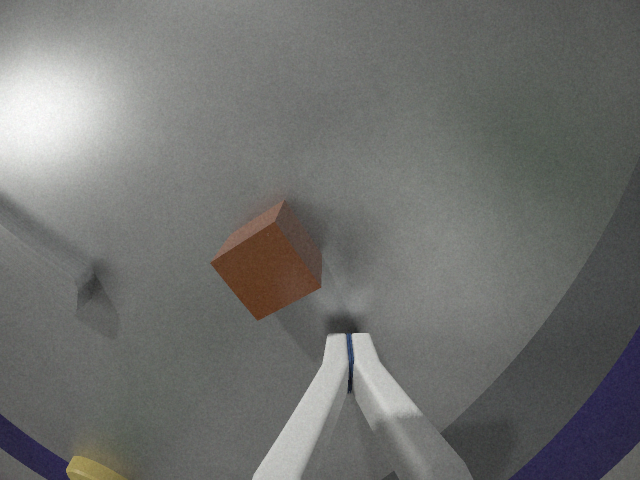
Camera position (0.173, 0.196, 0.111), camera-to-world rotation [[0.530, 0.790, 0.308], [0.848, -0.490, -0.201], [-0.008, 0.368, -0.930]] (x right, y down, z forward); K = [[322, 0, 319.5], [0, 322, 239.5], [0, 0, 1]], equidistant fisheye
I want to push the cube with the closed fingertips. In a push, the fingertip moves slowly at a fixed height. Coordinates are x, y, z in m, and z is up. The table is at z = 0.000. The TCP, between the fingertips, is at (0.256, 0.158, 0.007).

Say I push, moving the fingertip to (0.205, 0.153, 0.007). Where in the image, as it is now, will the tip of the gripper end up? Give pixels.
(265, 262)

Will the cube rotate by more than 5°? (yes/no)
yes
